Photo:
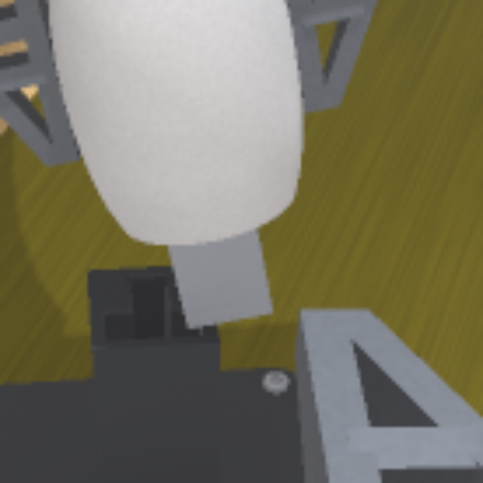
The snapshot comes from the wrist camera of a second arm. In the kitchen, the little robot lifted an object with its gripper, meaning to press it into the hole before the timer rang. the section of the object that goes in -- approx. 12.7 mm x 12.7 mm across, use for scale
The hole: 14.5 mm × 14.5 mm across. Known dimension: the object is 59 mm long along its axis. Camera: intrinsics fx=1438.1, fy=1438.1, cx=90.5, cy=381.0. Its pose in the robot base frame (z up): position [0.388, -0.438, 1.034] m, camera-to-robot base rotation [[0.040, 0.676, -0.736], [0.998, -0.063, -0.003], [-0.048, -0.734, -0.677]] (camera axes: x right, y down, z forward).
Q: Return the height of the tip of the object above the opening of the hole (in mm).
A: 1.3
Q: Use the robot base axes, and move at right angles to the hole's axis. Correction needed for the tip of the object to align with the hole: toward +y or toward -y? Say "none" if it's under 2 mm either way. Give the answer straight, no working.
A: -y
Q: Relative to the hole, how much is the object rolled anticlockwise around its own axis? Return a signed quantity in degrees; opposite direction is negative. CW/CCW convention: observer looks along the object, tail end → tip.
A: -1
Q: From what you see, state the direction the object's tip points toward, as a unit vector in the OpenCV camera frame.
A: [0.23, 0.71, 0.67]
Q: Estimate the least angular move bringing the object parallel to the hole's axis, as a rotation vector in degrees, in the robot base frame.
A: [-10, 0, 0]
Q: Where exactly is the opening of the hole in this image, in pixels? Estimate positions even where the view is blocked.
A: (151, 305)
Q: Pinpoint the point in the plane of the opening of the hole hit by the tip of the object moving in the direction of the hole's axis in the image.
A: (226, 301)
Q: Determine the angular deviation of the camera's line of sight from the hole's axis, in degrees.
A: 50
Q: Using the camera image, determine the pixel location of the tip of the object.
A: (227, 295)
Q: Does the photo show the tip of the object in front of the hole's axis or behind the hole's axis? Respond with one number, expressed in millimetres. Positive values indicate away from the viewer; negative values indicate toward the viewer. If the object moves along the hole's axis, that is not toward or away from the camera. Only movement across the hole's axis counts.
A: +0.7
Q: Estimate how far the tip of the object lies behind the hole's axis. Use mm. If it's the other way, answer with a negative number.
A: +0.7
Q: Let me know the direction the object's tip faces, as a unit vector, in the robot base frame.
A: [-0.01, 0.18, -0.98]
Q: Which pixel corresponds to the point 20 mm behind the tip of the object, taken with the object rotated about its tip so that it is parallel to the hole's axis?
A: (229, 185)
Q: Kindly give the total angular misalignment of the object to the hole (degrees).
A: 10
